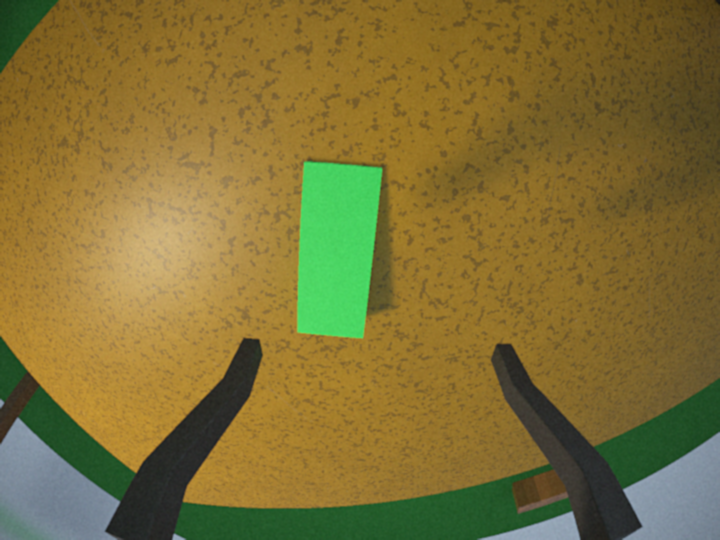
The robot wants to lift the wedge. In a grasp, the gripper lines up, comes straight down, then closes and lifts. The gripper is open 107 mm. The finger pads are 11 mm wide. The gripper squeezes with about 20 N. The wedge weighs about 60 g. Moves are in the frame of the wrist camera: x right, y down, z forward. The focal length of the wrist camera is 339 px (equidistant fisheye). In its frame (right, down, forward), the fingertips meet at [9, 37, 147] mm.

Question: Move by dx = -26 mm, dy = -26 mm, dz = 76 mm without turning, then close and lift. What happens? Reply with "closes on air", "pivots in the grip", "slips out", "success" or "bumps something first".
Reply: success

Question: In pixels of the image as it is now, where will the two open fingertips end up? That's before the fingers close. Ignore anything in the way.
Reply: [255, 284] and [413, 289]

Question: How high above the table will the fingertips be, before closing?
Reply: 11 mm
